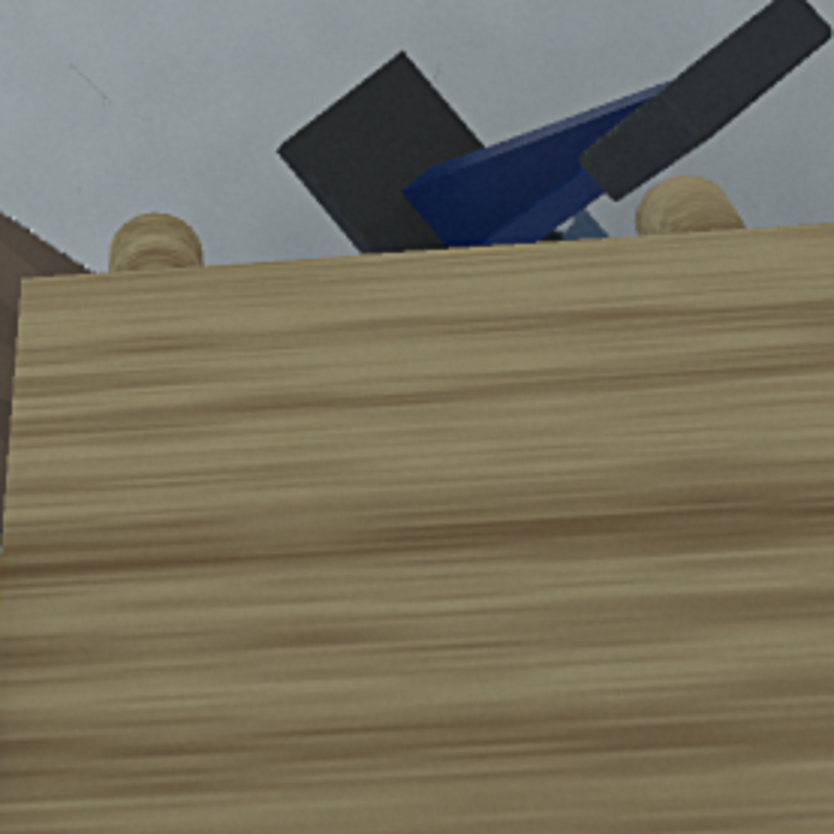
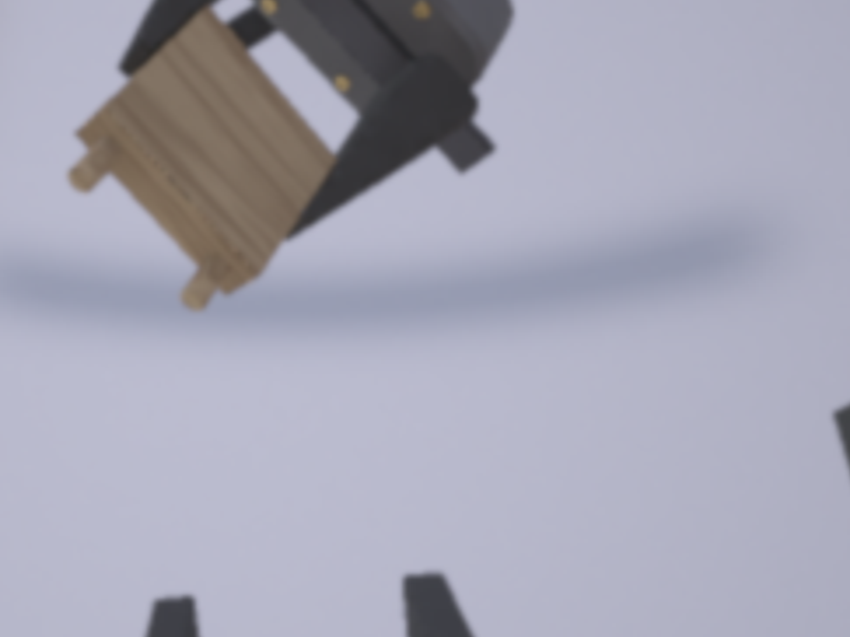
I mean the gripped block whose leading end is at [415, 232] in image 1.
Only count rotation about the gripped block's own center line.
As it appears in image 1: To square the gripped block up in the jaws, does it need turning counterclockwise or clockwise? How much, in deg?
clockwise, 5°
